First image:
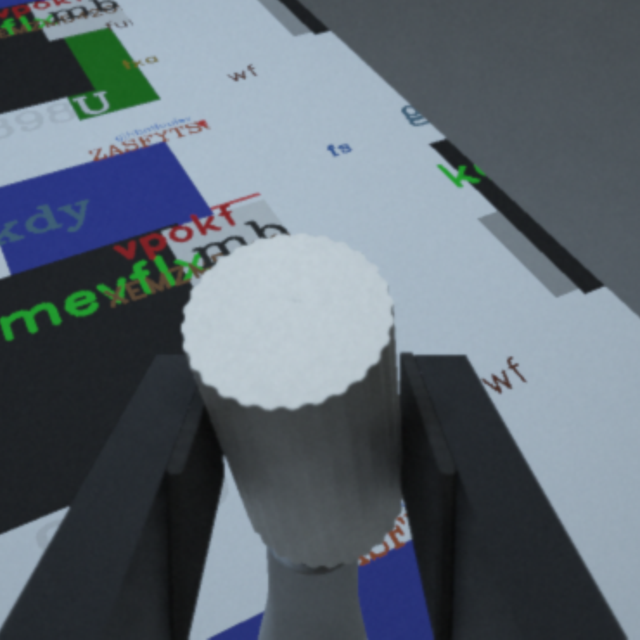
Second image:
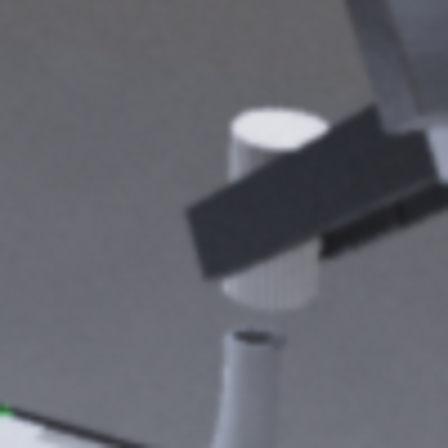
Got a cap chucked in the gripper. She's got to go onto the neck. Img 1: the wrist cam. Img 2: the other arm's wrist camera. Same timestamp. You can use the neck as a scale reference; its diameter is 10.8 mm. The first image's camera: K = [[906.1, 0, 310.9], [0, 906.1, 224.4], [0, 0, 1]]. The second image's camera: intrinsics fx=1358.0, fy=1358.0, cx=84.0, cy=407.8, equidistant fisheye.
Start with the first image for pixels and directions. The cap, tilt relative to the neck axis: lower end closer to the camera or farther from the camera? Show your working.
If it were straight, the cap would be seen about 33° from end-on
It's seen about 25° from end-on
Its upper end leans 33 - 25 = 8° closer to the camera, so its lower end points farther from the camera
Answer: farther
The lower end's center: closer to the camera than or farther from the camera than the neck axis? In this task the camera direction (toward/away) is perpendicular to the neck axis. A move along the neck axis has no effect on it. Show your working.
The first image: lower end at (324, 487), neck at (312, 529)
The second image: lower end at (268, 287), neck at (256, 336)
Let g be the gap along the axis, d the offset away from the first image's camera, and s the offset to the right in the first image
s ≈ 1.2 mm
In the first image it looks 4.1 mm out along the axis: 0.51 g + 0.86 d - 0.01 s = 4.1
In the second image it looks 9.2 mm out along the axis: 0.93 g + 0.28 d + 0.22 s = 9.2
Solving: g = 9.9 mm, d = -1.1 mm
Answer: closer
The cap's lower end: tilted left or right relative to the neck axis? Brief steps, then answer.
Lower end at (324, 487)
30 mm back along its center line: (288, 324)
If it were straight, that would be at (327, 282)
The difference has a component of 37.9 px left
At about 12.24 px/mm, that's 37.9 / 12.24 = 3.1 mm
Its upper end leans asin(3.1 / 30) = 6° that way, so its lower end points right
Answer: right
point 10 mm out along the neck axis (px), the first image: (313, 478)
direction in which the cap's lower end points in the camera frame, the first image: [0.11, 0.65, 0.75]
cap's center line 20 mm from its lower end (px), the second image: (277, 188)
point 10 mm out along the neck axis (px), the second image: (260, 285)
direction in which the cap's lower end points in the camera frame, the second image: [-0.01, 0.82, 0.57]
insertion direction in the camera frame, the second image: [-0.02, 0.91, 0.42]
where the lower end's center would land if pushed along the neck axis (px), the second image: (264, 337)
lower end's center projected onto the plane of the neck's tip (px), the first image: (323, 537)
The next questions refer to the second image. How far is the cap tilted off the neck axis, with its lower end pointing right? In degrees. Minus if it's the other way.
0
